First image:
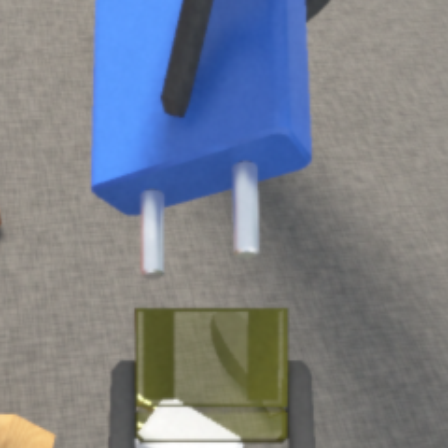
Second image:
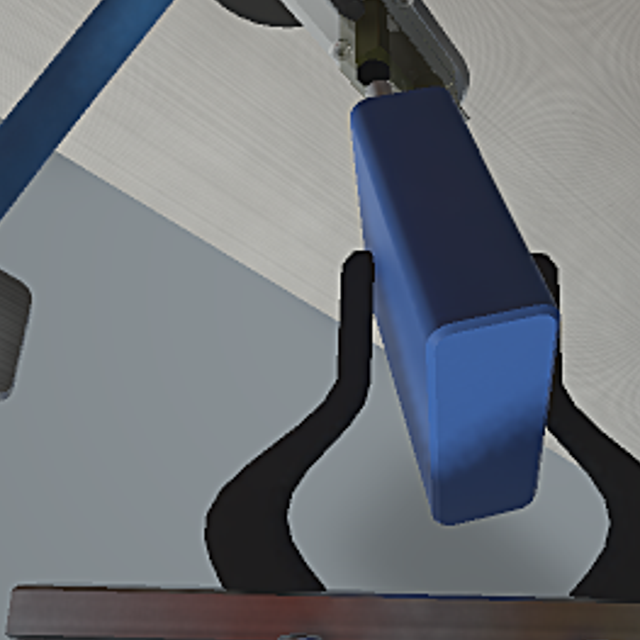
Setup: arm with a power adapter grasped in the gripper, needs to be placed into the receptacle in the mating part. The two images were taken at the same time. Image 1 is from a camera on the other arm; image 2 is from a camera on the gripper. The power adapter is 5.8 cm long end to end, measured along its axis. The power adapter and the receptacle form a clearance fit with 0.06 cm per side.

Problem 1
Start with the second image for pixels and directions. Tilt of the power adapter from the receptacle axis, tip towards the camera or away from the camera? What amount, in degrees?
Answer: 6.9 degrees away
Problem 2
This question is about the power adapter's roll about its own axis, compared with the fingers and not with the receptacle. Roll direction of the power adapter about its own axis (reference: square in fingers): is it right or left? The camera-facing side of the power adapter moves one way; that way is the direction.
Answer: left
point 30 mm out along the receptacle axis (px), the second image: [414, 251]
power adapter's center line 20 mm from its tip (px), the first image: [196, 161]
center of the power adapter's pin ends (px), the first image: [197, 266]
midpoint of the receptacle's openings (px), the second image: [405, 111]
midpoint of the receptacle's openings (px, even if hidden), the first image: [210, 309]
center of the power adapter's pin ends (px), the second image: [382, 141]
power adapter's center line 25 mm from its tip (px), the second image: [420, 244]
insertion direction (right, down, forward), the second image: [-0.04, -0.80, 0.59]
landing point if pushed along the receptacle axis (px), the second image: [381, 110]
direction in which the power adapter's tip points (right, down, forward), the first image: [0.00, 0.98, -0.18]
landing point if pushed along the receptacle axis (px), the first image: [197, 308]
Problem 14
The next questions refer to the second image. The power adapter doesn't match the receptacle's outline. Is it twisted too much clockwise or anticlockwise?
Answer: clockwise
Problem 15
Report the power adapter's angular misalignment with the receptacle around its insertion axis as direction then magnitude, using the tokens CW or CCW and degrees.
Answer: CW 30.5
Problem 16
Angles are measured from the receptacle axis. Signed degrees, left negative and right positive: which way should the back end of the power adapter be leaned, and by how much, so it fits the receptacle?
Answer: -11.1°
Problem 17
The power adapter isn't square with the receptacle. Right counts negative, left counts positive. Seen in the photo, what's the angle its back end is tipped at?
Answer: -11.1°
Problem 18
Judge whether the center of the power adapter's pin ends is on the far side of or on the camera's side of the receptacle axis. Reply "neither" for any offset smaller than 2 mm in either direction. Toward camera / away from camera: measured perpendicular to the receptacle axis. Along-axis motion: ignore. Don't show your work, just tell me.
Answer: neither
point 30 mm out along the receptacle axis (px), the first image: [211, 140]
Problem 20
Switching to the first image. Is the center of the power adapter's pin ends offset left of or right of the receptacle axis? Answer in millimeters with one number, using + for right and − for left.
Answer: -2.4
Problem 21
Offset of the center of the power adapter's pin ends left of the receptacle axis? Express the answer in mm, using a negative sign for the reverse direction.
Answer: 2.4
